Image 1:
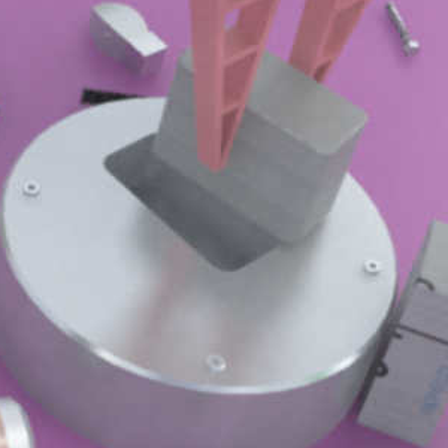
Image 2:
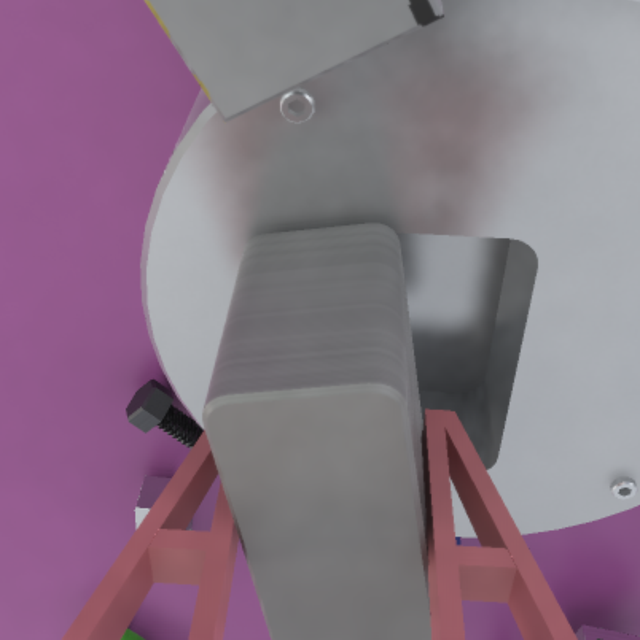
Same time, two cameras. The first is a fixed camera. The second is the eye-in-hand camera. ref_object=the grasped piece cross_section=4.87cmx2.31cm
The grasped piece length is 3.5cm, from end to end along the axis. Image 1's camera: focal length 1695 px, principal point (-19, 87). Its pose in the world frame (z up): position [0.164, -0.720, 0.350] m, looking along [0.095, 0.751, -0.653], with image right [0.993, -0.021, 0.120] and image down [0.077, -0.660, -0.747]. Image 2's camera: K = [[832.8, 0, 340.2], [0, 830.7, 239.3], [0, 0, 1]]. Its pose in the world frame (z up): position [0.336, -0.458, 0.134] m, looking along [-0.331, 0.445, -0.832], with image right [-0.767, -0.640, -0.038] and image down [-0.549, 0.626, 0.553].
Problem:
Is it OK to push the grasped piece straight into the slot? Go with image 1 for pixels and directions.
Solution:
Not yet. Twist the grasped piece 10 deg clockwise, as seen from its back end. Move the grasped piece 11 mm left and 12 mm closer to the camera. Then guide it straight in.
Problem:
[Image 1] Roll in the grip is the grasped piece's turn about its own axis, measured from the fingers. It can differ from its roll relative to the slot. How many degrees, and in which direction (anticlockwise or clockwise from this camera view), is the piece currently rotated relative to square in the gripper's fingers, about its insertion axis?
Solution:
10°, anticlockwise
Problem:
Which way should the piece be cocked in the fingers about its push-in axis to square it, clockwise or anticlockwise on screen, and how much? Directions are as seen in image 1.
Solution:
clockwise, 10°
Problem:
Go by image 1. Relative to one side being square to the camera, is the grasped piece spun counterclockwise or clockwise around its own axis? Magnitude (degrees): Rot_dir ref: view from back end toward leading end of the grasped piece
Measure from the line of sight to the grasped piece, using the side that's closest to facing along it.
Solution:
21 deg clockwise
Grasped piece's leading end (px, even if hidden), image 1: (240, 179)
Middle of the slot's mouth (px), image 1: (192, 199)
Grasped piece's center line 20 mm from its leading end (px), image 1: (258, 127)
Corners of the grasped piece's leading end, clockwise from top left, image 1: (149, 151), (194, 116), (332, 207), (290, 246)
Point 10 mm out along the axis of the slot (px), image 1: (199, 173)
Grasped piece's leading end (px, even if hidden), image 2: (341, 355)
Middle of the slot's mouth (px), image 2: (438, 366)
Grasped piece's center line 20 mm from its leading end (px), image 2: (336, 449)
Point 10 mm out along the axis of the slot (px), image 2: (442, 410)
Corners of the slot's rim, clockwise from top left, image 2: (369, 231), (543, 240), (494, 476), (353, 468)
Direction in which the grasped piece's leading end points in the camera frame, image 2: [0.04, -0.53, 0.85]
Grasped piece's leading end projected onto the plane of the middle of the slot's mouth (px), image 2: (341, 348)
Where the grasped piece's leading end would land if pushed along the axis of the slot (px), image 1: (239, 183)
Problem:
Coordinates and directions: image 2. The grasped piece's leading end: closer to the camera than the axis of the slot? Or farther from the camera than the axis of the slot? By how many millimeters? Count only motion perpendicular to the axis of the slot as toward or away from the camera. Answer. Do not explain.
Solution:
4 mm closer
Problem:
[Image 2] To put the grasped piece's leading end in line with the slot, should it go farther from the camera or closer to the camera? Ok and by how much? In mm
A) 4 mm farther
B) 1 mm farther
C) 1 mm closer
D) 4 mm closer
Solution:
A
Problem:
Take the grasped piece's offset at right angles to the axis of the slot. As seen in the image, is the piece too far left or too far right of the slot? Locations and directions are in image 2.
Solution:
Too far left
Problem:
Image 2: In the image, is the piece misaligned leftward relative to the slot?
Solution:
Yes
